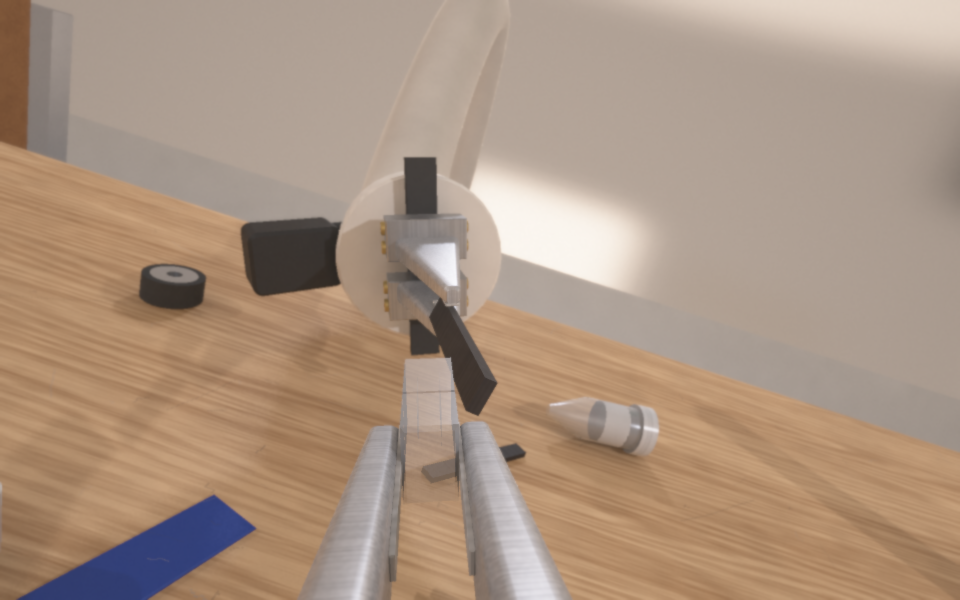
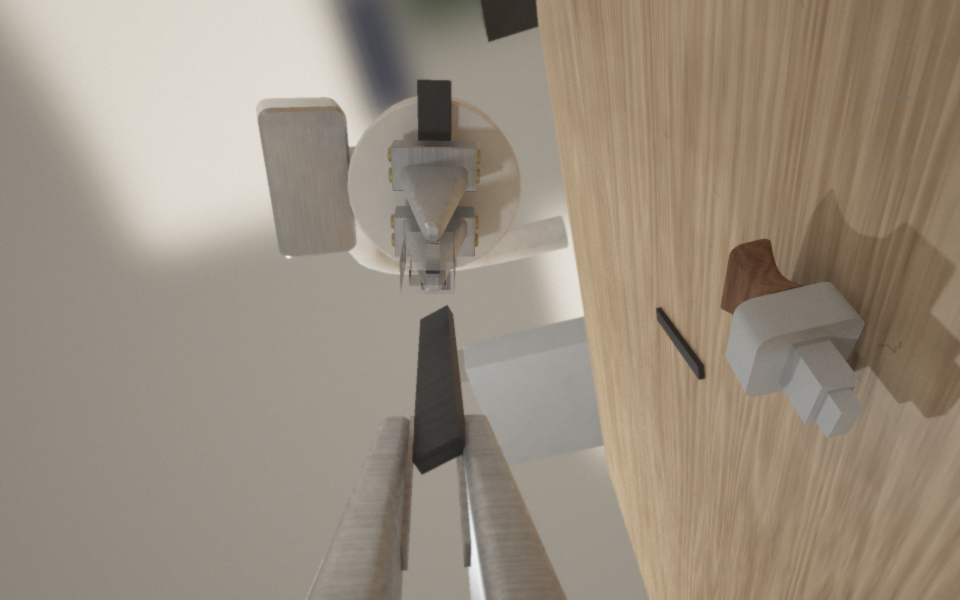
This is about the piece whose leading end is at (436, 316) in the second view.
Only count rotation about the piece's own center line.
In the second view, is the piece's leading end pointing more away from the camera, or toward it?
away
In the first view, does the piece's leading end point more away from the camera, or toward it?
toward
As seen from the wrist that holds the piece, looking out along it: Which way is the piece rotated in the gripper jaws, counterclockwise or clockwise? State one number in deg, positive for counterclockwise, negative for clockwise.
29
